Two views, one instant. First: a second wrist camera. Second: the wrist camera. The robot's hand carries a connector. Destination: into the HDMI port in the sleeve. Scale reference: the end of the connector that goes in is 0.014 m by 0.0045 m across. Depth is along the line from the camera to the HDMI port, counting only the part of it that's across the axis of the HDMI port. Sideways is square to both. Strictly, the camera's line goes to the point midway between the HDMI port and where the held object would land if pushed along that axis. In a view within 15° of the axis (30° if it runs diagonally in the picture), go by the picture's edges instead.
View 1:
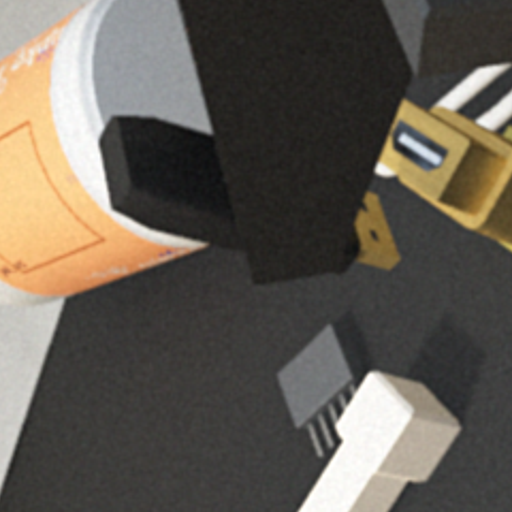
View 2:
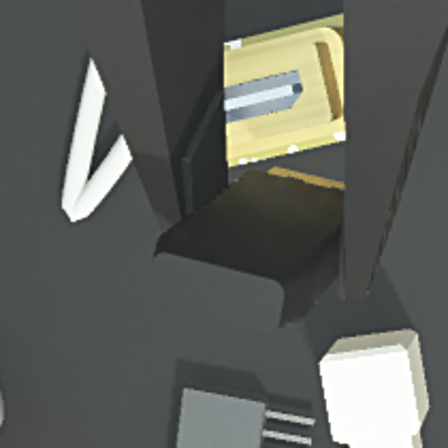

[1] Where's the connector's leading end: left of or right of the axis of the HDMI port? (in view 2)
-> right
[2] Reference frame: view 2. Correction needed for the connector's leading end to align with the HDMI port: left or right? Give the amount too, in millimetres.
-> left, 10.4 mm
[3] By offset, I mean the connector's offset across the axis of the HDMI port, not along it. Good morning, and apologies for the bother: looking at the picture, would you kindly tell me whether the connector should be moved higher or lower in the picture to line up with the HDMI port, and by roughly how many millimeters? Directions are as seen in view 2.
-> Higher, by 12.5 mm
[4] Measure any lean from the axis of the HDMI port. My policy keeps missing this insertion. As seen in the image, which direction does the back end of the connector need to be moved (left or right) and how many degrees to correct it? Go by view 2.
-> Right, 3 degrees
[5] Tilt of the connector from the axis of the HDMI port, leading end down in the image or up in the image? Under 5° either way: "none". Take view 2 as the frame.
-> up
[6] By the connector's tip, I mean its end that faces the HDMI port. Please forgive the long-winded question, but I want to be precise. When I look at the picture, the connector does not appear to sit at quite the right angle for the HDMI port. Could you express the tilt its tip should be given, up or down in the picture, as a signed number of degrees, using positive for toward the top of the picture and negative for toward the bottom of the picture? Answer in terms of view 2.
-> -6°
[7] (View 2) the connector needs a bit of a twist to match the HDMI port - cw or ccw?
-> ccw
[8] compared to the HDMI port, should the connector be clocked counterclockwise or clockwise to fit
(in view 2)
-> counterclockwise
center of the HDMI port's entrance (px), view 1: [416, 147]
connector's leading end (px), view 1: [381, 235]
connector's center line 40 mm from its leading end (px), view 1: [169, 177]
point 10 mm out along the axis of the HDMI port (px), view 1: [375, 128]
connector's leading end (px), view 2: [320, 193]
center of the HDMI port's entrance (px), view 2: [253, 98]
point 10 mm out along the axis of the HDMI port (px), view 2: [236, 102]
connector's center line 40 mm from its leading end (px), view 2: [238, 270]
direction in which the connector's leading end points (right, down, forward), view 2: [0.24, -0.33, 0.91]
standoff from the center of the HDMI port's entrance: 4.2 mm
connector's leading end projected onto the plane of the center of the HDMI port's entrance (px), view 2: [326, 190]
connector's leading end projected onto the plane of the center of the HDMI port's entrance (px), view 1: [398, 241]
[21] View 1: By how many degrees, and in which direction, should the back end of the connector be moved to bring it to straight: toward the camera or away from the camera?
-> 5°, toward the camera
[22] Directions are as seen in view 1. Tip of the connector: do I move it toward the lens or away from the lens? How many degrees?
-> Away from the lens, 5°
